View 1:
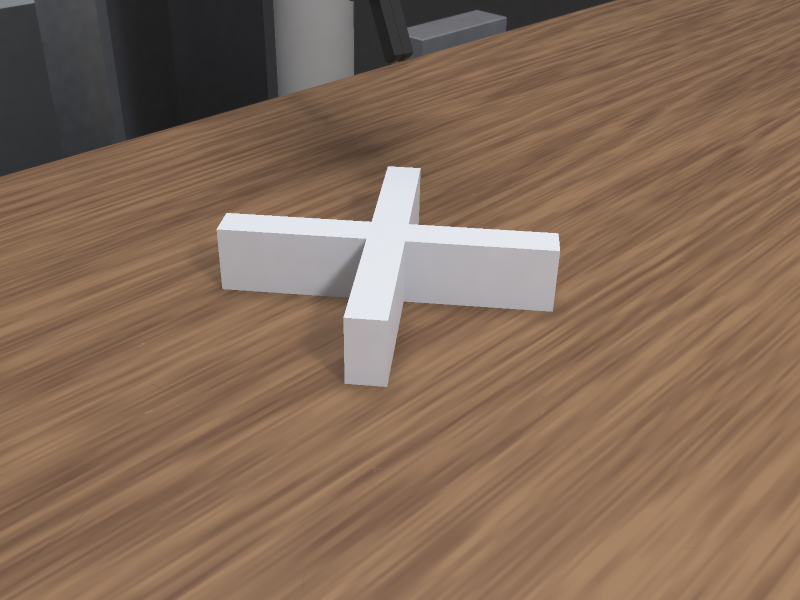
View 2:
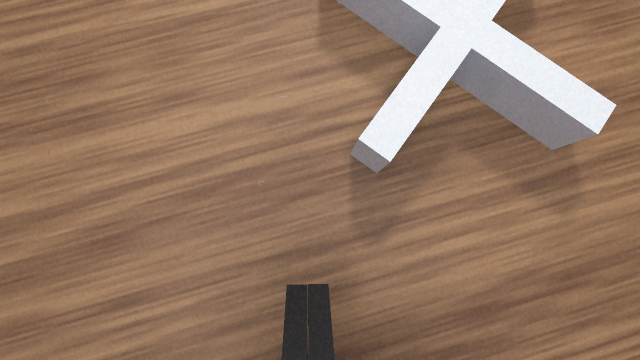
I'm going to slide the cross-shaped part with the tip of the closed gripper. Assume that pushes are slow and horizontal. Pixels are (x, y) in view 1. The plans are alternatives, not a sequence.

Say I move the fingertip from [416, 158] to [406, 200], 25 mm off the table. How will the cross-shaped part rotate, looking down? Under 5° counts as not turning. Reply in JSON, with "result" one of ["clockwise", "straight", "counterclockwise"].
{"result": "straight"}

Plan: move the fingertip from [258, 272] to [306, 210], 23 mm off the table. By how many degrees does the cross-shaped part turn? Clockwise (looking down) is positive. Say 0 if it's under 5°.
35

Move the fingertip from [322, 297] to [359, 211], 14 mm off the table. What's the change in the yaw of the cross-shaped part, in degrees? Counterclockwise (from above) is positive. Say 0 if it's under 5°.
-52

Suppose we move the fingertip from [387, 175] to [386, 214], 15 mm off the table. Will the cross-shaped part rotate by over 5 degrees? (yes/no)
no

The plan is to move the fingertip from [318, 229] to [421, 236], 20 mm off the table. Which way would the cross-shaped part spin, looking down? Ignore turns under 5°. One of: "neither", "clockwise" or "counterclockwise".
clockwise

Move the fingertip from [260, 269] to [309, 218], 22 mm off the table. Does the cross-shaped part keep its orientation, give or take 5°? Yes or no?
No

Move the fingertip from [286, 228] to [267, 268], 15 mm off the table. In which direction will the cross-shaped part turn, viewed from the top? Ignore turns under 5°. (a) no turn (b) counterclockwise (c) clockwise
b

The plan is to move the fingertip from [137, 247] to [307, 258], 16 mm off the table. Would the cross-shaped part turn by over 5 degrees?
No
